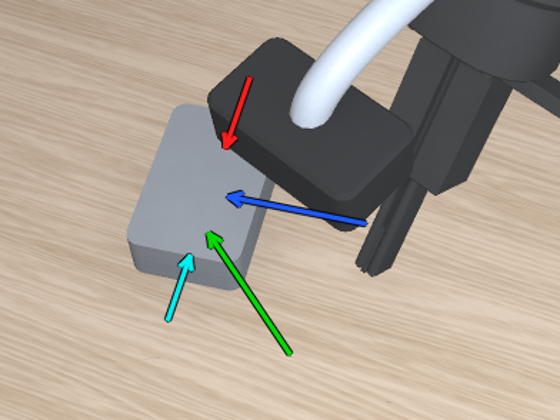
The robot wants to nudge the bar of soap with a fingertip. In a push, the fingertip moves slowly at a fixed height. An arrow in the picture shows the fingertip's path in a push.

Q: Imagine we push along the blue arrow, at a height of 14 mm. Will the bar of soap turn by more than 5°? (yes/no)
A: no
